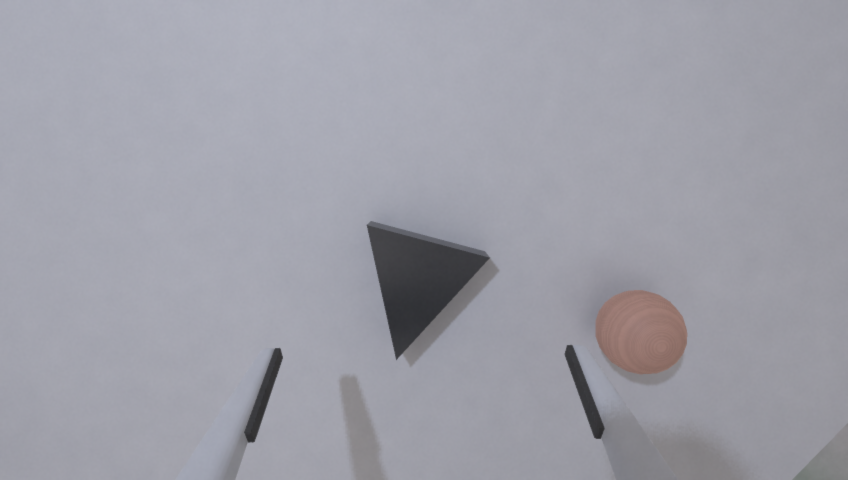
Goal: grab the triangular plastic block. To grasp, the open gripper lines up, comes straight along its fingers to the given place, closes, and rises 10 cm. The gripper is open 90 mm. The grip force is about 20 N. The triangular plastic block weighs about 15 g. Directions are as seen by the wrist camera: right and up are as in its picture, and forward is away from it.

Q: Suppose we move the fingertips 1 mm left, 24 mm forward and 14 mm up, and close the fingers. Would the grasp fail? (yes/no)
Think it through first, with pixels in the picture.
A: Open fingertips: (300, 298) and (541, 296)
Their height above the table: 20 mm
Way in: clear.
Between the pads: nothing. They close 6 mm short of it.
Answer: yes

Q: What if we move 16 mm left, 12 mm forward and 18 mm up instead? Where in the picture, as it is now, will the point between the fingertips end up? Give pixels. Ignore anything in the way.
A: (378, 288)

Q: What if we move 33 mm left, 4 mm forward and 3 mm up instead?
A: (322, 339)

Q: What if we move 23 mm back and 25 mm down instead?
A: (423, 468)

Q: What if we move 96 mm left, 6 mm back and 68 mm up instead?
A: (108, 132)

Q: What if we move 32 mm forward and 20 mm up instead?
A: (423, 279)

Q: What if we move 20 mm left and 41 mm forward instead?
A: (376, 325)

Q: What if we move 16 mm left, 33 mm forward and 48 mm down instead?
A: (384, 450)
